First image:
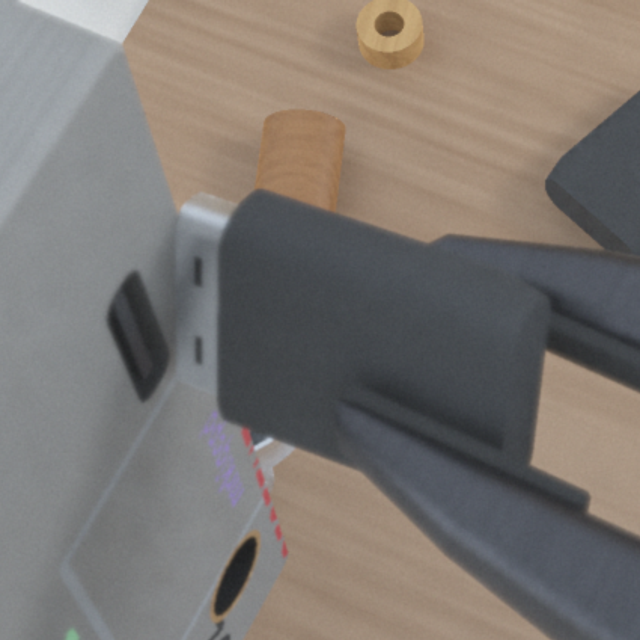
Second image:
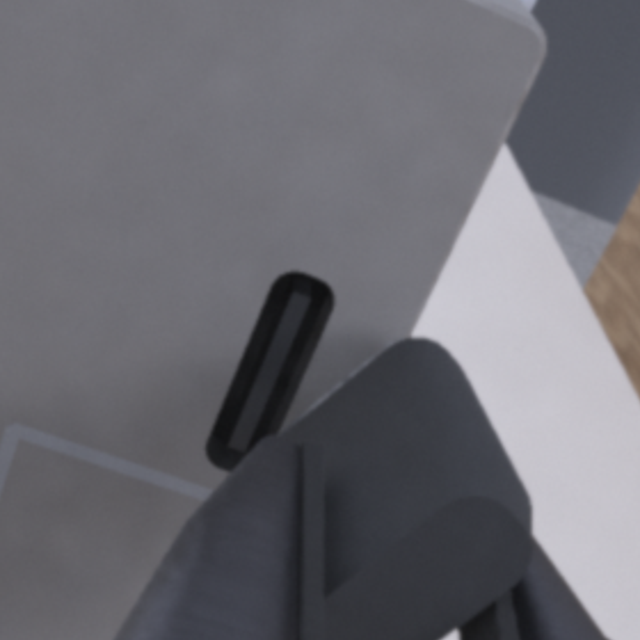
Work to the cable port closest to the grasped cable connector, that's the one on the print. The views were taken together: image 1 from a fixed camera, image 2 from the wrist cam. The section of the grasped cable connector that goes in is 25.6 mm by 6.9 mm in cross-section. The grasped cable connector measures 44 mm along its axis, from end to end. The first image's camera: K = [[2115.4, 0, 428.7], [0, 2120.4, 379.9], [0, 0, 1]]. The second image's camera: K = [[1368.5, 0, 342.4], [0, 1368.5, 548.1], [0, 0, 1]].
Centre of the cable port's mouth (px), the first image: (139, 338)
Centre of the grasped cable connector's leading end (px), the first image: (190, 288)
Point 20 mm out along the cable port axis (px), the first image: (289, 405)
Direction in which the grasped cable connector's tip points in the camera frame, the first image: [-0.89, -0.32, 0.32]
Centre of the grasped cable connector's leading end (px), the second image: (336, 421)
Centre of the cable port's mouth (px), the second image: (268, 377)
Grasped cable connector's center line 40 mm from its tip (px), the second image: (381, 596)
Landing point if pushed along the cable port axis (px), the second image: (335, 415)
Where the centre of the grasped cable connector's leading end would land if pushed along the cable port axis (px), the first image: (178, 284)
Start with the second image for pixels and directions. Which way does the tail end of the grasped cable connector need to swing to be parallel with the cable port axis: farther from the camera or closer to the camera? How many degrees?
Farther, 5 deg
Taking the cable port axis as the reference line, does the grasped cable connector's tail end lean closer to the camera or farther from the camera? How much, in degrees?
Closer, 5 deg
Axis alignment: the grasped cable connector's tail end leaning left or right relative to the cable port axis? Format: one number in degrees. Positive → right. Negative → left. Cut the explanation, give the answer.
4
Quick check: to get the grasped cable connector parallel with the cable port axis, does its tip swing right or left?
Right
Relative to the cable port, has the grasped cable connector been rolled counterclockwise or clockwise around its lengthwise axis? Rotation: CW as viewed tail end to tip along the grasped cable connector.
Clockwise
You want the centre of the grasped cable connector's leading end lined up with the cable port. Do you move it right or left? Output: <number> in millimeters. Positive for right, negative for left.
-7.5
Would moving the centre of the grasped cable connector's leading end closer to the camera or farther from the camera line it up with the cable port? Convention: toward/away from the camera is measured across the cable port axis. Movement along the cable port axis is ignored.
Closer
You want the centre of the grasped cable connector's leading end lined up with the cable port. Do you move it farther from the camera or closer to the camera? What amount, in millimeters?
Closer, 4.9 mm
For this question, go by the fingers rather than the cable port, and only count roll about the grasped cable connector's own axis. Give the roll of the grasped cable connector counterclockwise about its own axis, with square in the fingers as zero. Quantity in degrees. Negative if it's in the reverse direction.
-28
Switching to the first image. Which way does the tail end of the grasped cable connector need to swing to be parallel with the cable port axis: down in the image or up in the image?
Down
